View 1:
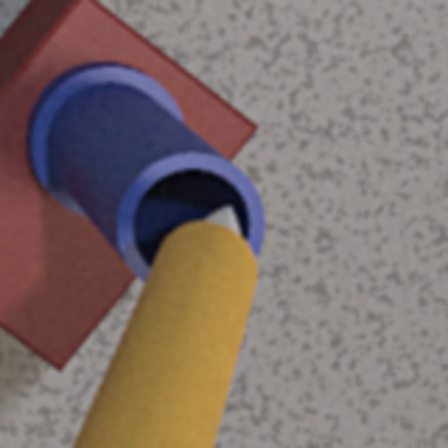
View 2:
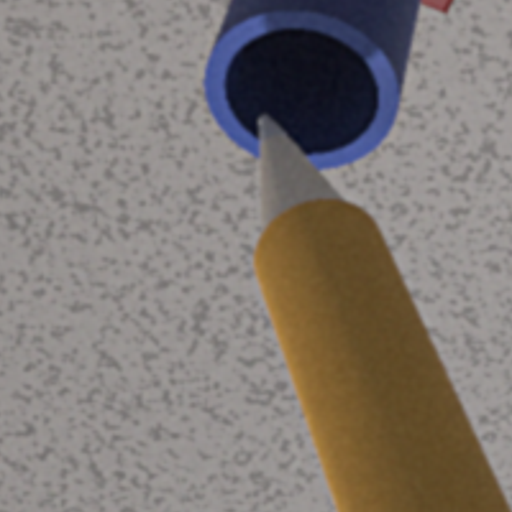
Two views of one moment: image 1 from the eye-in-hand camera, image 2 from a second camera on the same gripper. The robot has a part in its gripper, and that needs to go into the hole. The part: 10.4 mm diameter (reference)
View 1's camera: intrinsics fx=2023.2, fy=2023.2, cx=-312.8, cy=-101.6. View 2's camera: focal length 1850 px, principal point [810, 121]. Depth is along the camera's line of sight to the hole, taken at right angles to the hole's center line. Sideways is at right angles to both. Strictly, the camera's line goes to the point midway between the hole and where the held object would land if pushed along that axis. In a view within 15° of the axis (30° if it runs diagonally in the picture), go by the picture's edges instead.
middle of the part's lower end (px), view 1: [227, 210]
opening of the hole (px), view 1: [191, 226]
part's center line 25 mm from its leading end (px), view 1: [206, 270]
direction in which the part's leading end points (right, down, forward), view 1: [0.34, -0.11, 0.94]
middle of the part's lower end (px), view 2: [264, 120]
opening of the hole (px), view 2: [302, 92]
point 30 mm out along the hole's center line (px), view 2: [242, 299]
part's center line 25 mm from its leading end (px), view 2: [319, 255]
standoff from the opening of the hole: 0.3 mm
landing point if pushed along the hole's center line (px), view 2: [265, 118]
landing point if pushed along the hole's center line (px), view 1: [226, 209]

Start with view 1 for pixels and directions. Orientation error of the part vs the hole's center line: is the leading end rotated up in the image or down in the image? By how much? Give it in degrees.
0°

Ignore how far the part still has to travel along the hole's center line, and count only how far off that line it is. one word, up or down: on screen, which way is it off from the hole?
up

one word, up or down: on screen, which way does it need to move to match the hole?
down

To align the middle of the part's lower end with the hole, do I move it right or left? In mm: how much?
4.1 mm left

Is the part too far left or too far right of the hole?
right

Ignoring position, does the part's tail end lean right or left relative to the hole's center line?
left
